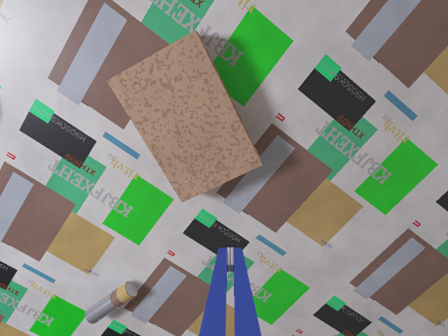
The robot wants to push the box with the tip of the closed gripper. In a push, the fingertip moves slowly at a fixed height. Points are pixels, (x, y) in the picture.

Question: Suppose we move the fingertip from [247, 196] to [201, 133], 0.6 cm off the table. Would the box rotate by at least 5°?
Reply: No.
